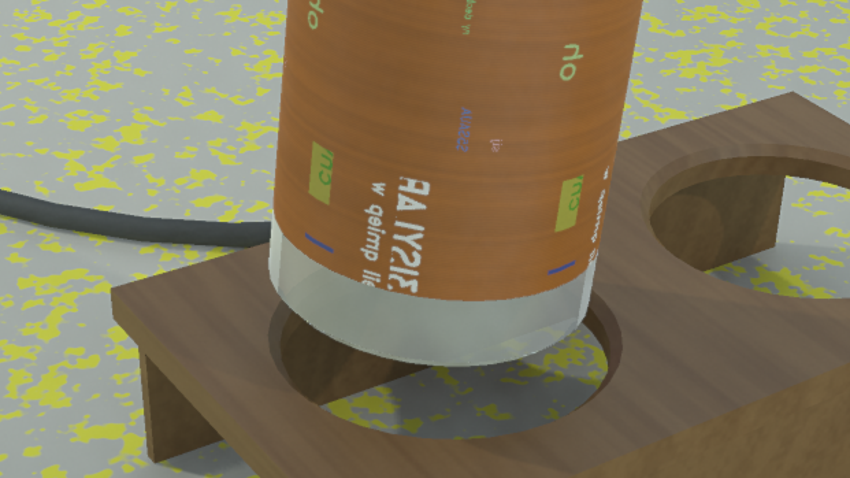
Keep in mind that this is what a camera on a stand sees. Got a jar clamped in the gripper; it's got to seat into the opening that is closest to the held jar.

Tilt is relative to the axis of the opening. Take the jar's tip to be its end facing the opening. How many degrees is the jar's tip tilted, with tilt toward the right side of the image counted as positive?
-5°
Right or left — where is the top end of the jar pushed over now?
It is pushed over to the right.
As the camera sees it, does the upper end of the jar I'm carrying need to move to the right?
No
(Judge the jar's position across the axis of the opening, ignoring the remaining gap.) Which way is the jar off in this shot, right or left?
It's off to the left.
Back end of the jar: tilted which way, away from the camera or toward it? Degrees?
Away from the camera, 3°
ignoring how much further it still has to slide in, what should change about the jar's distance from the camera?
make it farther
